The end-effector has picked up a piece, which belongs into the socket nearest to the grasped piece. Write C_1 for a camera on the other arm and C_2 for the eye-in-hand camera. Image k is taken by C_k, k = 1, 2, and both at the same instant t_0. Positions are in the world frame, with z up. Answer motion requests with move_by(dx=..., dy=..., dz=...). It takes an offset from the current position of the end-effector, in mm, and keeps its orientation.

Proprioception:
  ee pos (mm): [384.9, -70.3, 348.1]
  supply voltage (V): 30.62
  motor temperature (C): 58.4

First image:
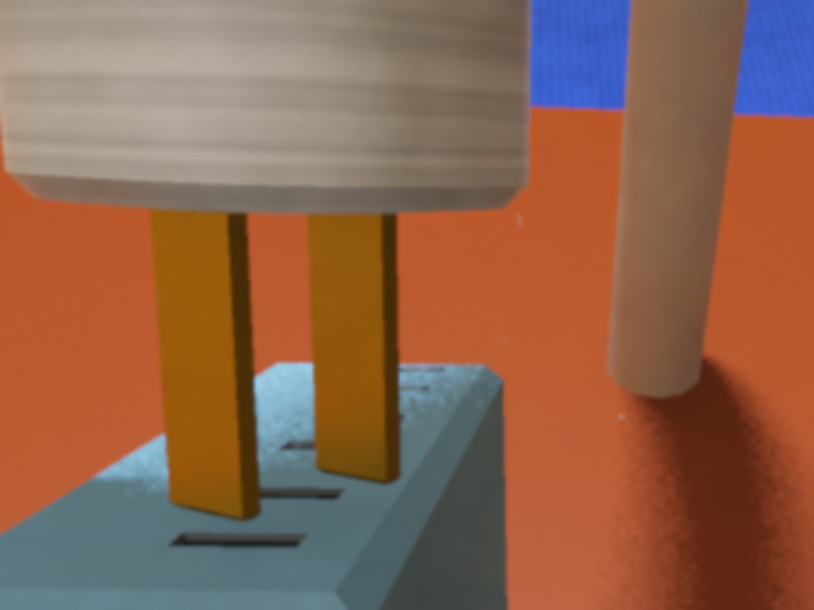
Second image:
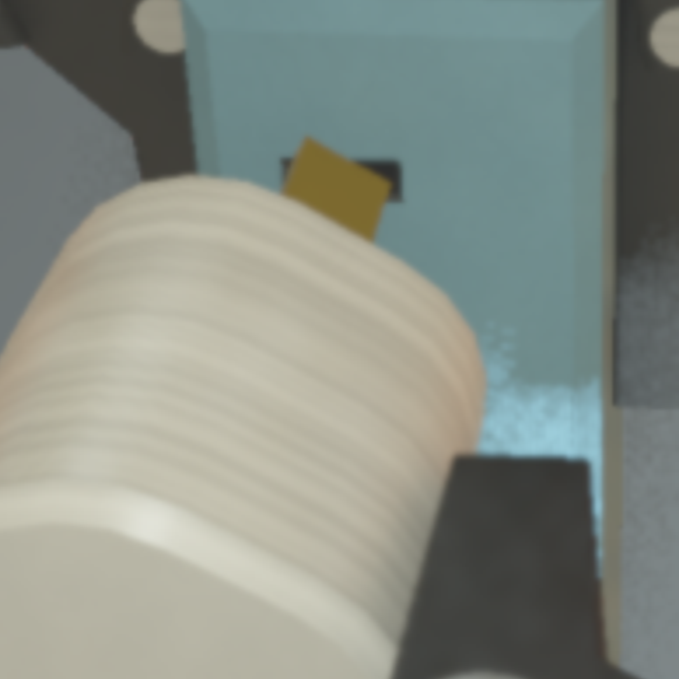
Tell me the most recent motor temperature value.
58.4 C
